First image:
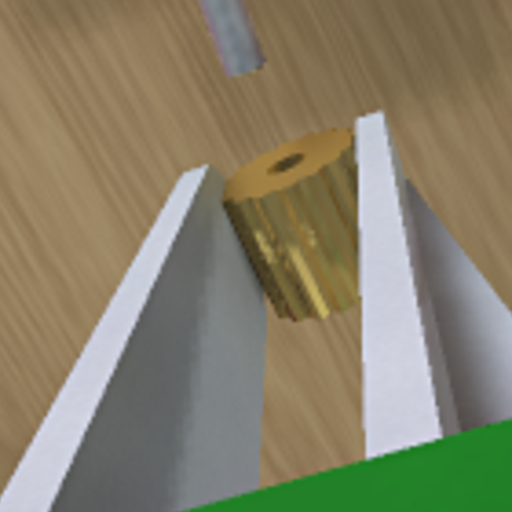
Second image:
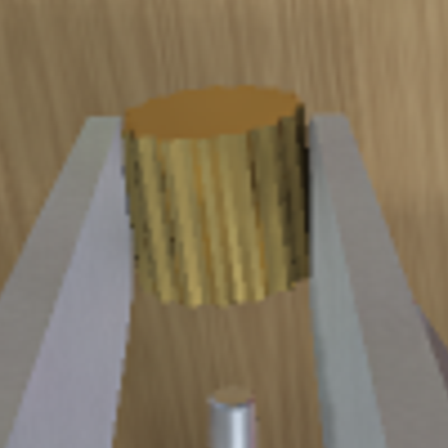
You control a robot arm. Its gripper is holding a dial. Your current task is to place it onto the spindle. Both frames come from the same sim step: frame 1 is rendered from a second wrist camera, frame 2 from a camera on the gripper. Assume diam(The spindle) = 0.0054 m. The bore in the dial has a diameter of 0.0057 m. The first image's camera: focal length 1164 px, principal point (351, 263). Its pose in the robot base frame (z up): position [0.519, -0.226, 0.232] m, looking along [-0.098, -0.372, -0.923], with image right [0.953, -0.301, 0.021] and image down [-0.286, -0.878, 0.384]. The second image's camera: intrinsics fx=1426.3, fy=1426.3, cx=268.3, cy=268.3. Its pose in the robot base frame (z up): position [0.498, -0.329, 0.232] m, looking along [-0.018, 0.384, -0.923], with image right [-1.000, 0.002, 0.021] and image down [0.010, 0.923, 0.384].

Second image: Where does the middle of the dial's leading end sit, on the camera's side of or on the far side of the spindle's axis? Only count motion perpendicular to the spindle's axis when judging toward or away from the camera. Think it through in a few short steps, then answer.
The second image: leading end at (228, 269), spindle at (232, 395)
The first image: leading end at (286, 163), spindle at (247, 71)
Let g be the gap along the axis, d the offset away from the second image's camera, and s the offset to the right in the second image
s ≈ -0.2 mm
In the second image it looks 13.8 mm out along the axis: 0.89 g + 0.46 d = 13.8
In the first image it looks 12.8 mm out along the axis: 0.98 g - 0.19 d - 0.03 s = 12.8
Solving: g = 13.7 mm, d = 3.4 mm
So: Far side

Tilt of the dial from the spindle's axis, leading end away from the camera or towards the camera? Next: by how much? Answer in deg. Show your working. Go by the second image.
Leading end at (228, 269)
10 mm back along its center line: (218, 184)
If it were straight, that would be at (227, 183)
The difference has a component of 0.1 px away from the camera
At about 3.06 px/mm, that's 0.1 / 3.06 = 0.0 mm
Its back end leans asin(0.0 / 10) = 0° that way
So: 0°

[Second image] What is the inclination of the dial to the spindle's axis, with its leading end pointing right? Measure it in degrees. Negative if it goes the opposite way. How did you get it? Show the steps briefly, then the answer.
Leading end at (228, 269)
10 mm back along its center line: (218, 184)
If it were straight, that would be at (227, 183)
The difference has a component of 9.3 px left
At about 9.3 px/mm, that's 9.3 / 9.3 = 1.0 mm
Its back end leans asin(1.0 / 10) = 6° that way, so its leading end points right
So: 6
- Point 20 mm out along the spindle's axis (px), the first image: (298, 216)
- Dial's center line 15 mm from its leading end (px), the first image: (332, 261)
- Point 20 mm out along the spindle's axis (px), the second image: (230, 227)
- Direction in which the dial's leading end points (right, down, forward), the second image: [0.10, 0.92, 0.38]
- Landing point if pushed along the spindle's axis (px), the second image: (230, 381)
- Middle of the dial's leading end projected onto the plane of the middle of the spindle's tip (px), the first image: (250, 64)
